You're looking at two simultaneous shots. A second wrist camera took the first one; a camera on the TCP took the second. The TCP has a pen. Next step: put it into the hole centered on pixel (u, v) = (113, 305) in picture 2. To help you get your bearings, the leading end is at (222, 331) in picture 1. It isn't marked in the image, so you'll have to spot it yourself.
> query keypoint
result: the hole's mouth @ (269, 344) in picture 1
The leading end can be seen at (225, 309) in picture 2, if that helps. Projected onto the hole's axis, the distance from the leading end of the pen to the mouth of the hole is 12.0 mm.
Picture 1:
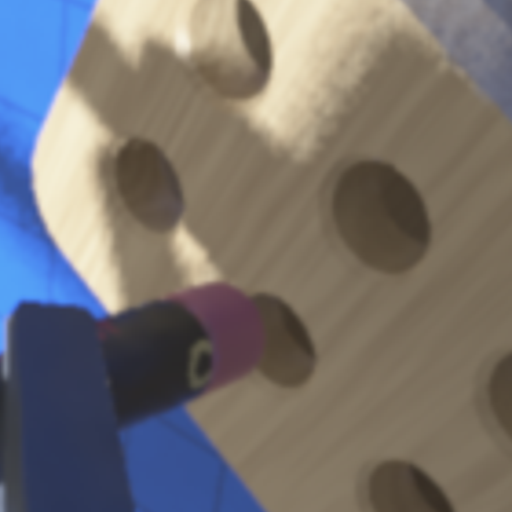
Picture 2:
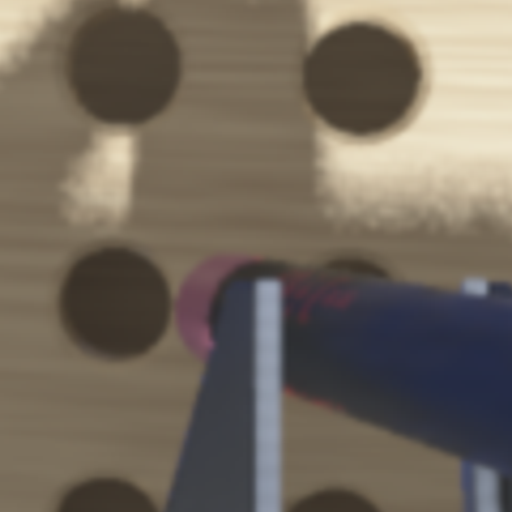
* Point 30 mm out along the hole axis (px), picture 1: (54, 468)
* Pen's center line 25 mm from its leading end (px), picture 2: (335, 339)
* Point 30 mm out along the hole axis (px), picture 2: (79, 331)
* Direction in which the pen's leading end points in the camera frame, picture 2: [-0.30, -0.18, 0.94]
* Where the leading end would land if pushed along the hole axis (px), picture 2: (228, 301)
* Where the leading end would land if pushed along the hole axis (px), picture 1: (309, 281)
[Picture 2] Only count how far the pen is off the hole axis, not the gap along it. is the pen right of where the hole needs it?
yes
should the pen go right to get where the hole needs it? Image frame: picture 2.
no
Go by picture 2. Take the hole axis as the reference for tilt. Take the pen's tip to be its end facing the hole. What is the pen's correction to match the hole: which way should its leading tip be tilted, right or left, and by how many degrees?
Right, 21 degrees
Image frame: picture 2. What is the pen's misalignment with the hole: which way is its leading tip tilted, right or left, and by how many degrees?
Left, 21 degrees
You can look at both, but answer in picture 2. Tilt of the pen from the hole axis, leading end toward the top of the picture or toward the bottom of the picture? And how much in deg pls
1 deg up
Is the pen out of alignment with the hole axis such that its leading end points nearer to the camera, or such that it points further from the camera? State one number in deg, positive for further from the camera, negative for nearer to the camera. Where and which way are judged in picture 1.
20
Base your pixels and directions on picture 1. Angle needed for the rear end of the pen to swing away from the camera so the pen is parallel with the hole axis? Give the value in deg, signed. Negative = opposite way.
20
